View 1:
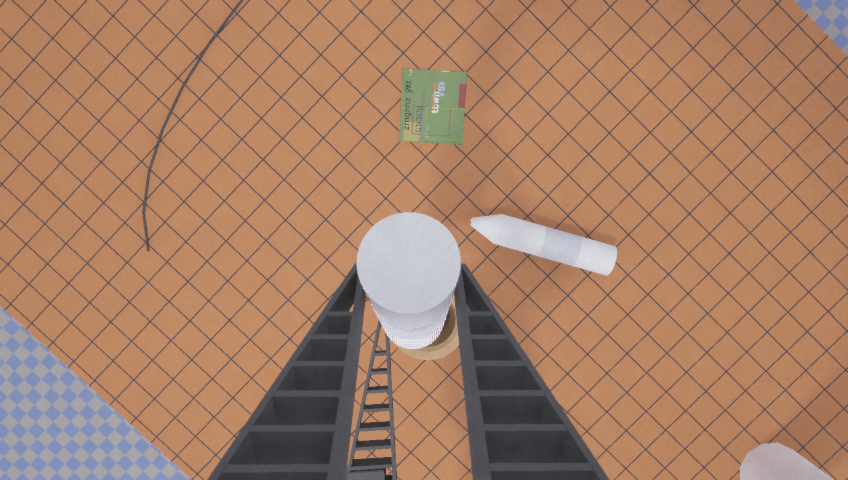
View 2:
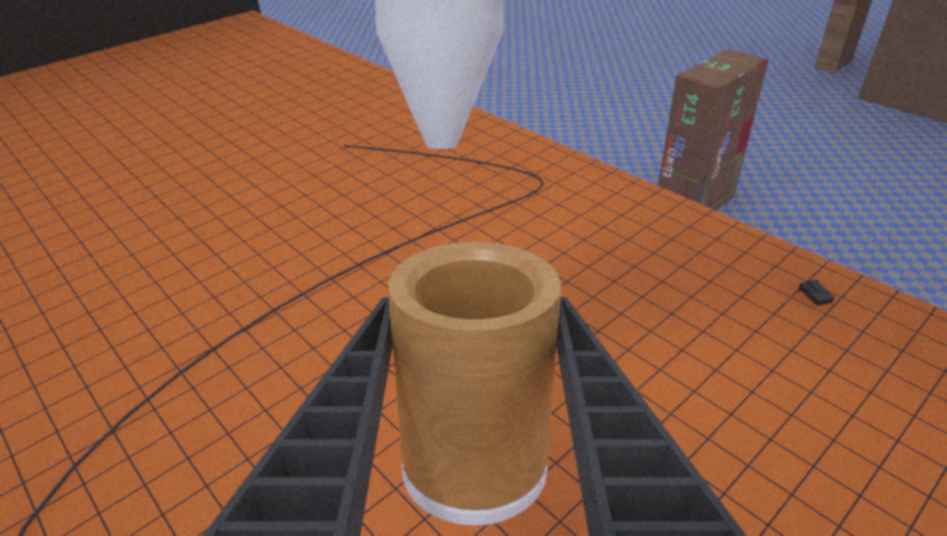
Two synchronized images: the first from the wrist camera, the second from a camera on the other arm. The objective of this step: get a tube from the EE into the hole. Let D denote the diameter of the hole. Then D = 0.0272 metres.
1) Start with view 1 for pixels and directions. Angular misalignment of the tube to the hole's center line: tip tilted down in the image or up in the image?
down
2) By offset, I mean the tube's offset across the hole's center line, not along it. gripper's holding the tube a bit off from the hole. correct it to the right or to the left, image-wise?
to the right
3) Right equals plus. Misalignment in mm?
-6.6 mm
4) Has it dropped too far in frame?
Yes
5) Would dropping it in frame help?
No
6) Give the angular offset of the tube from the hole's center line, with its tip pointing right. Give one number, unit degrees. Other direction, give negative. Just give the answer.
1
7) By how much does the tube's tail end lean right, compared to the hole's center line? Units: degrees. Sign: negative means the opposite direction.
-1
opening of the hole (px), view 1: [427, 318]
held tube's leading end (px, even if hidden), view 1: [413, 324]
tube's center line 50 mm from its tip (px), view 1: [412, 305]
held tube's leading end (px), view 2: [441, 146]
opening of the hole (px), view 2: [474, 280]
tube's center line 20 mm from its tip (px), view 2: [440, 41]
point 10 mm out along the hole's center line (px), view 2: [474, 241]
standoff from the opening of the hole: 0.0318 m
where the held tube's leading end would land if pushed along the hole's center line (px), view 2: [445, 282]
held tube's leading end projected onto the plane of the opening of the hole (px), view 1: [413, 320]
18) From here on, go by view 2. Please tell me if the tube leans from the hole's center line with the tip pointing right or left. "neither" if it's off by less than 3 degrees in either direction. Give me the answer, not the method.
neither
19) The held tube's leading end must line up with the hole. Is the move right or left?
right
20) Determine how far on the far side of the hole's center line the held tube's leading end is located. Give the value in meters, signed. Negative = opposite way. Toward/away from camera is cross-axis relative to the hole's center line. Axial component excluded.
-0.0003
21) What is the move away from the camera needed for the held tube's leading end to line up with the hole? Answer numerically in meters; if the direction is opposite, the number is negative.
0.0003
